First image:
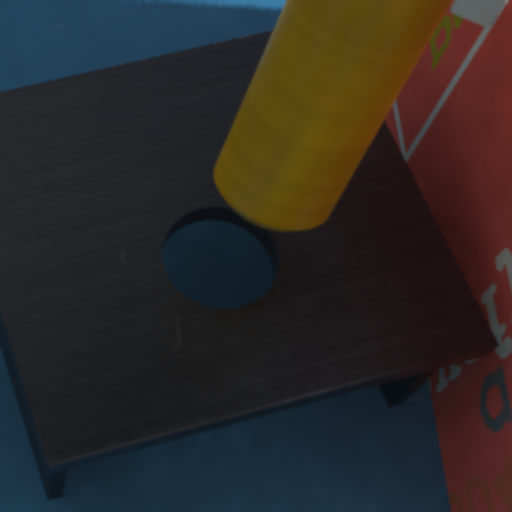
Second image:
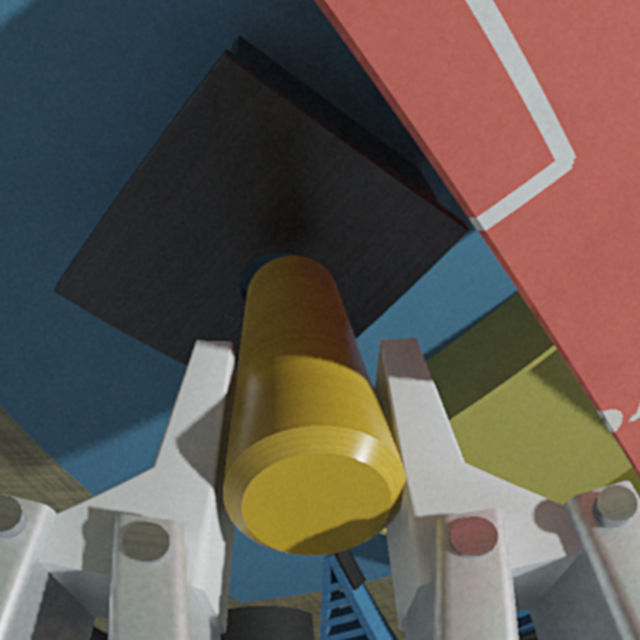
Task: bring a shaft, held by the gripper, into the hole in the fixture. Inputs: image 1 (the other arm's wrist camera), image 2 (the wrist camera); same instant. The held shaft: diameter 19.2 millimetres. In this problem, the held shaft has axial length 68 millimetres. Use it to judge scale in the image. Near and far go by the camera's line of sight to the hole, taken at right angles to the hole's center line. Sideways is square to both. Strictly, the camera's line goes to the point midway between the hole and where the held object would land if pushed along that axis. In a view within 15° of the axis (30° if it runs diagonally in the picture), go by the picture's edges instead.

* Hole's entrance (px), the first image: [220, 256]
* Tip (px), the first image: [267, 198]
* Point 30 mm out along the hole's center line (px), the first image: [265, 141]
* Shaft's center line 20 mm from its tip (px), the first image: [323, 86]
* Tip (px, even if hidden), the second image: [292, 295]
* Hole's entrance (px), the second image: [280, 285]
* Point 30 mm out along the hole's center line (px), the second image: [287, 379]
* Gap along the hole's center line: 1.12 cm
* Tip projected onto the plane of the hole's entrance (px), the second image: [289, 264]
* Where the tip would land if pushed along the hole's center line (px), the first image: [250, 237]

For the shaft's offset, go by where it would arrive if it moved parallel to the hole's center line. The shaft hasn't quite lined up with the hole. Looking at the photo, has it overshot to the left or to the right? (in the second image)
It has overshot to the right.

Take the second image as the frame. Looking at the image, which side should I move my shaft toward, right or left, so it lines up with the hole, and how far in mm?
Left, 2.5 mm

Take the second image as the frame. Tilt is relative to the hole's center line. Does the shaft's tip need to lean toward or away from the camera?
It needs to lean toward the camera.

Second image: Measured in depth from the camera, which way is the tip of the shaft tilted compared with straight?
Away from the camera

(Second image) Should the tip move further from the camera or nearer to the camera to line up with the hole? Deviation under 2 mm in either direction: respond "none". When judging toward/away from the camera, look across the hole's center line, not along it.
Further

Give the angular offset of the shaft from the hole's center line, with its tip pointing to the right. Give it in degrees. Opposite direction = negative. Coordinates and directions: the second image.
0
